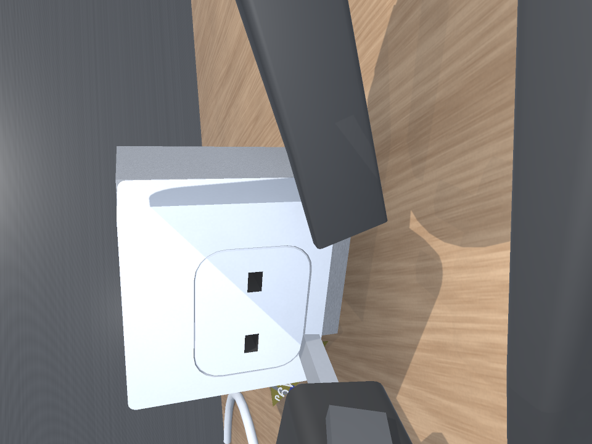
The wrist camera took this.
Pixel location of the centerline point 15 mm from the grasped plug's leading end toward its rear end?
(315, 426)
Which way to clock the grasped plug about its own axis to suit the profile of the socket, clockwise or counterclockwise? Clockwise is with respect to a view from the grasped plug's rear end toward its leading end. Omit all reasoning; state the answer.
counterclockwise
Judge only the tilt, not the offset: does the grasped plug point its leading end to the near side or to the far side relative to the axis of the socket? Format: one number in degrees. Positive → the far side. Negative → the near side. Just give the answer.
-1
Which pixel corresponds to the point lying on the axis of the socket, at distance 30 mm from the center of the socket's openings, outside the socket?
(282, 378)
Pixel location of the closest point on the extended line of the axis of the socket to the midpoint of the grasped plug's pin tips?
(284, 381)
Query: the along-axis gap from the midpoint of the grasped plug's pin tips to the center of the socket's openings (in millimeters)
31 mm
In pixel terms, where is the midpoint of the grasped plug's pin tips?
(300, 377)
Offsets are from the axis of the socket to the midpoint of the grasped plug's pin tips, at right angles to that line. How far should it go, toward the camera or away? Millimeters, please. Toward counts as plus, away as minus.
+1 mm
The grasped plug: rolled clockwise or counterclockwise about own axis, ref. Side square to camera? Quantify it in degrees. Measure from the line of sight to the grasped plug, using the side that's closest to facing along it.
clockwise, 23 deg
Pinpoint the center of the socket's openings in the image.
(253, 313)
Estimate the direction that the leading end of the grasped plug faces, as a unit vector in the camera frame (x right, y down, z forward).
[-0.22, -0.44, 0.87]
